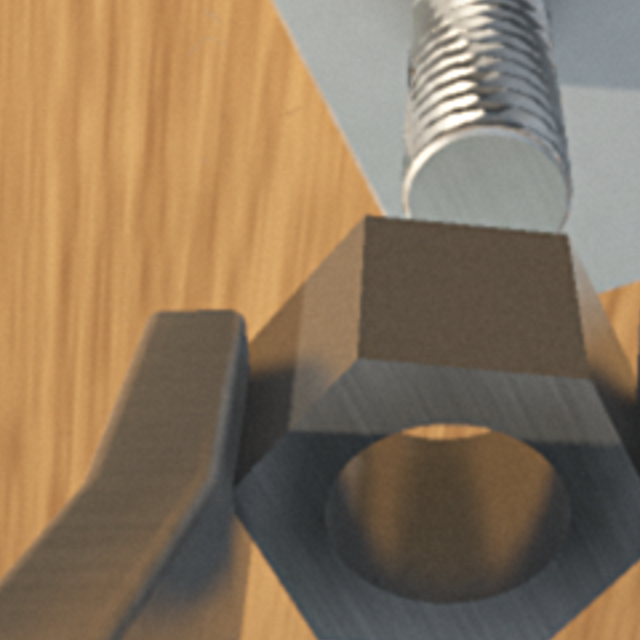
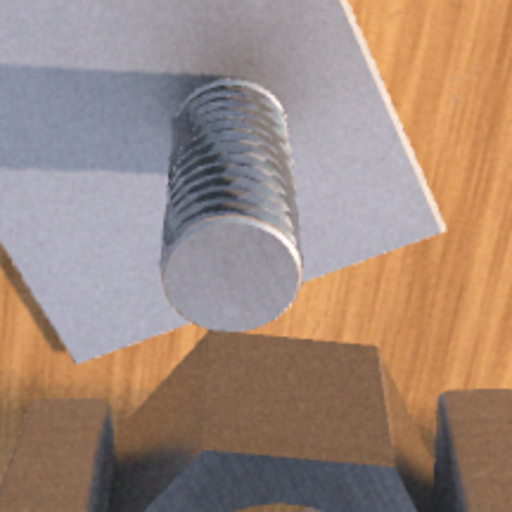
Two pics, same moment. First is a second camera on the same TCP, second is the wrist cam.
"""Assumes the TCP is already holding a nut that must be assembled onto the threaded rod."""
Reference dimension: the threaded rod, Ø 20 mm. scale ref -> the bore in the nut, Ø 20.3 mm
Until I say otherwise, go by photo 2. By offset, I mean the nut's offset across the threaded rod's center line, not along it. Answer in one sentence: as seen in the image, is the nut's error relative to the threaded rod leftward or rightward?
Its error is rightward.

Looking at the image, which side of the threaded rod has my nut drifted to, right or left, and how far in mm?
Right, 4.7 mm

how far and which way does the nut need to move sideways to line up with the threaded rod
4.7 mm left

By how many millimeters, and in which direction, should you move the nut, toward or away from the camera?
3.0 mm toward the camera

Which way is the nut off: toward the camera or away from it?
Away from the camera, 3.0 mm.
